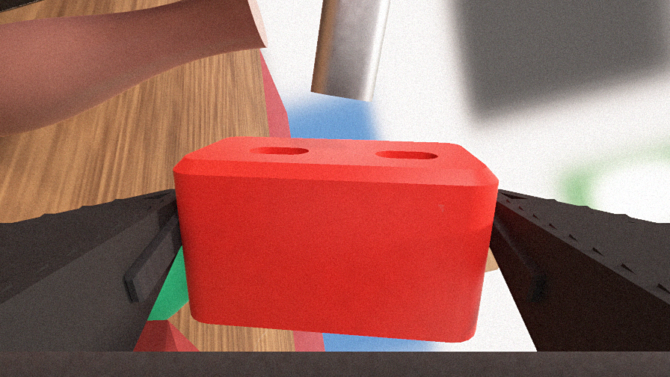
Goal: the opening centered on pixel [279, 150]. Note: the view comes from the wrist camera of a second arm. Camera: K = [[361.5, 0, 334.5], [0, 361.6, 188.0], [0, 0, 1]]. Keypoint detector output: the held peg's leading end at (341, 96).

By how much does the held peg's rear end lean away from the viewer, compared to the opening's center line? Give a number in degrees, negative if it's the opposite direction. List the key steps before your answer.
Leading end at (341, 96)
10 mm back along its center line: (352, 27)
If it were straight, that would be at (342, 26)
The difference has a component of 0.0 px toward the viewer
At about 1.12 px/mm, that's 0.0 / 1.12 = 0.0 mm
Its rear end leans asin(0.0 / 10) = 0° that way
=> 0
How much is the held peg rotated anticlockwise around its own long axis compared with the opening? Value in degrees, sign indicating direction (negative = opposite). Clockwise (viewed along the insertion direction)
8
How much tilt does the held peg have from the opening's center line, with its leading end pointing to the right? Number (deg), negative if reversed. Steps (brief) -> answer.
Leading end at (341, 96)
10 mm back along its center line: (352, 27)
If it were straight, that would be at (342, 26)
The difference has a component of 9.8 px to the right
At about 6.79 px/mm, that's 9.8 / 6.79 = 1.4 mm
Its rear end leans asin(1.4 / 10) = 8° that way, so its leading end points to the left
=> -8
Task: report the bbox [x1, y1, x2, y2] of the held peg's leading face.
[310, 91, 372, 101]
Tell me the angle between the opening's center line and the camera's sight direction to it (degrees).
79°
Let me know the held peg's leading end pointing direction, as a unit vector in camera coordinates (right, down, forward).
[-0.16, 0.95, 0.28]
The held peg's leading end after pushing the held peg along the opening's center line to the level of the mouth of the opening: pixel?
(340, 153)
